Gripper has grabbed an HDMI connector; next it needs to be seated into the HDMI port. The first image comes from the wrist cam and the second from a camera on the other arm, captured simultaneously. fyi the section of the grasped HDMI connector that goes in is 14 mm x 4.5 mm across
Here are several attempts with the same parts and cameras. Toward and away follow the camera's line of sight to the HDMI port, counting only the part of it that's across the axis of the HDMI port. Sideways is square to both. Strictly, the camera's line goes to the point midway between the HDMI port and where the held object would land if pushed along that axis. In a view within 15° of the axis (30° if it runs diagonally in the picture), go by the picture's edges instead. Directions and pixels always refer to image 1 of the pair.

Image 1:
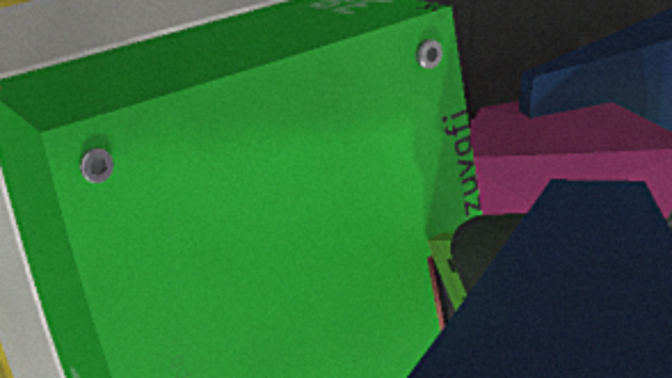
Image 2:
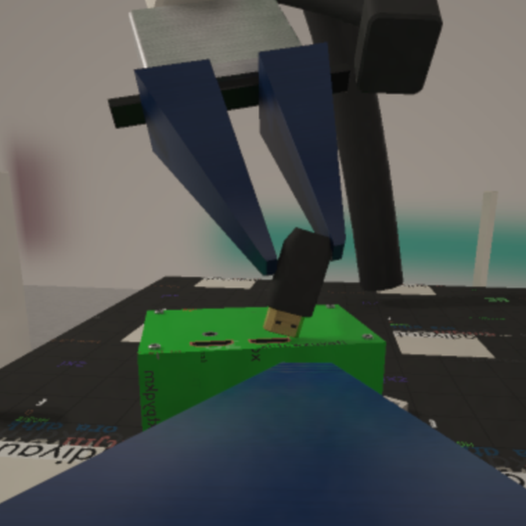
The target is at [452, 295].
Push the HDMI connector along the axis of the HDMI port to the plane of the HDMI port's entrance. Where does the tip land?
[443, 272]

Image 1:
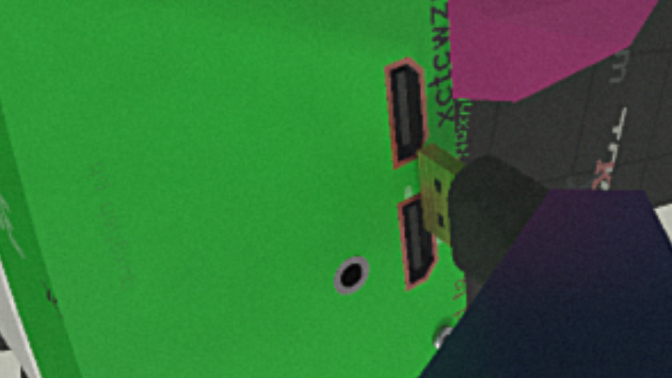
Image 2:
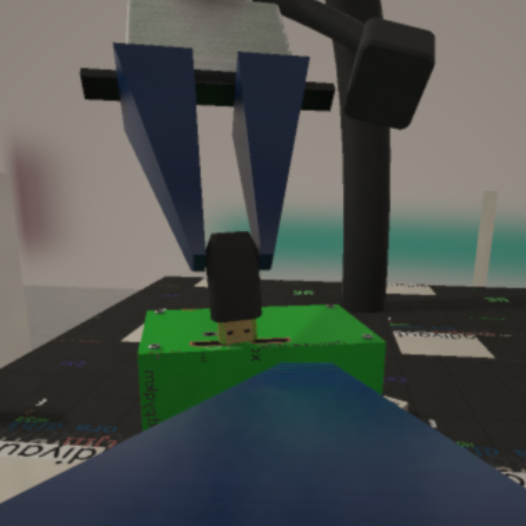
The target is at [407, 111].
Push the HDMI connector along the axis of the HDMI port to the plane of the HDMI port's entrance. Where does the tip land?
[426, 179]

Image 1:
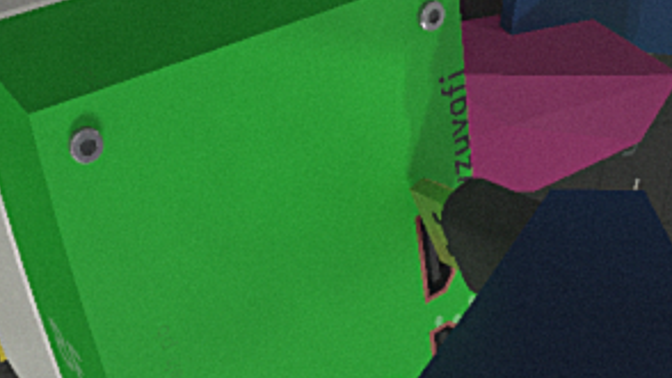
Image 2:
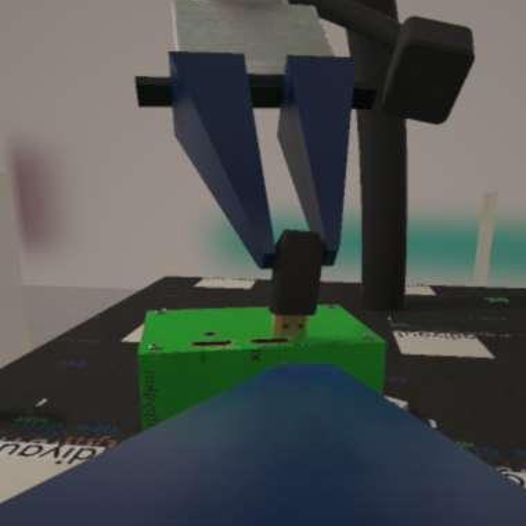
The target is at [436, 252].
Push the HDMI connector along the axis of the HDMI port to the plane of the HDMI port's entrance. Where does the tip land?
[428, 212]

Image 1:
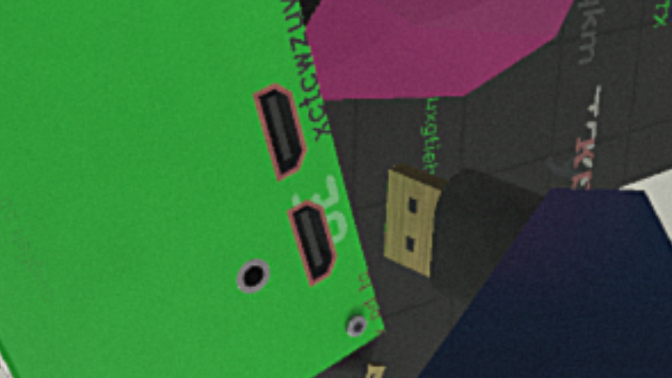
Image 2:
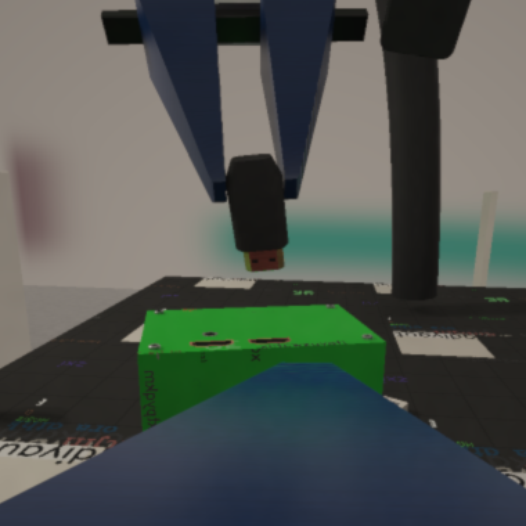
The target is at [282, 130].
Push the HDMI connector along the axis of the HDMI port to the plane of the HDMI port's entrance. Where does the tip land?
[288, 139]

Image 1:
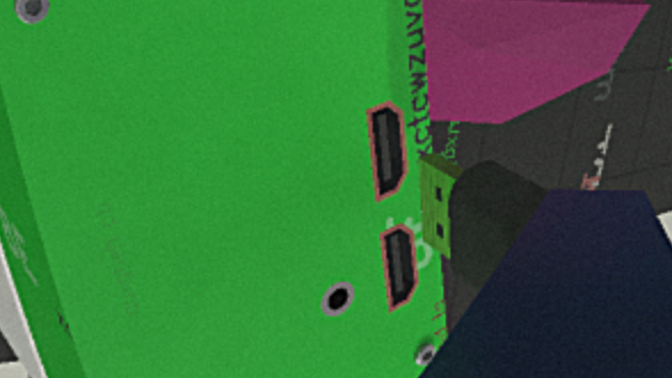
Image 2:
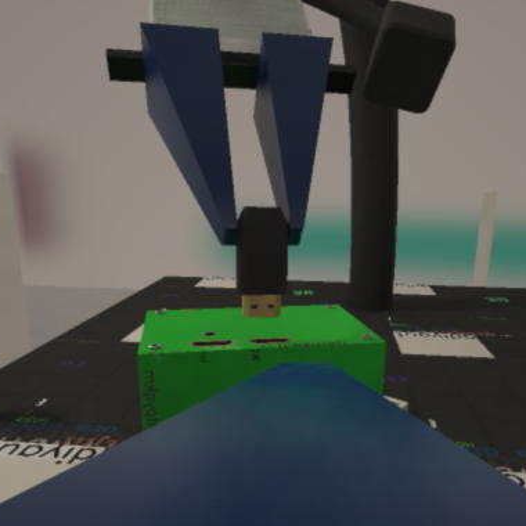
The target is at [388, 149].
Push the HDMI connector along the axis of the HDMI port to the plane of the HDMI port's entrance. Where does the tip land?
[389, 168]

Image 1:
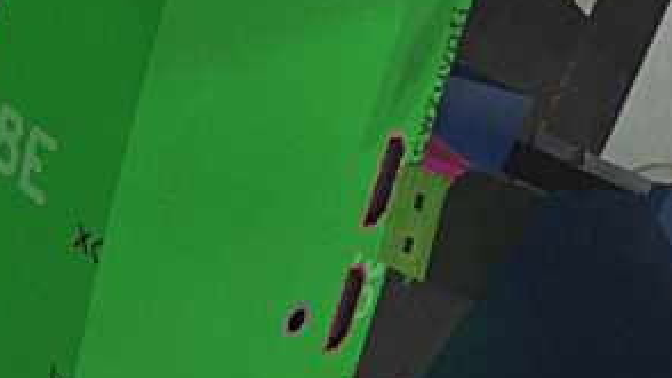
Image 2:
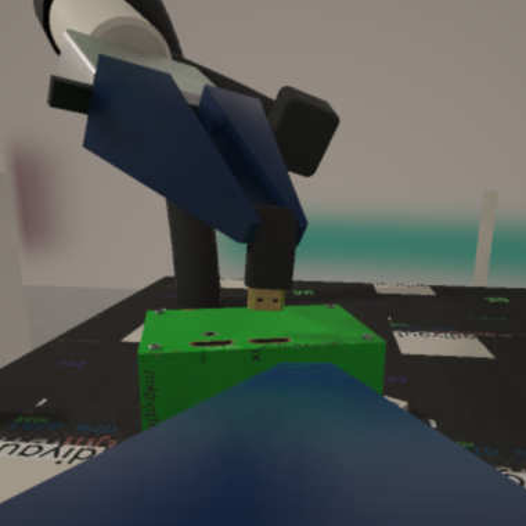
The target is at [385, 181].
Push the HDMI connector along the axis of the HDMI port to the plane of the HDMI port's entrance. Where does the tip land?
[344, 184]
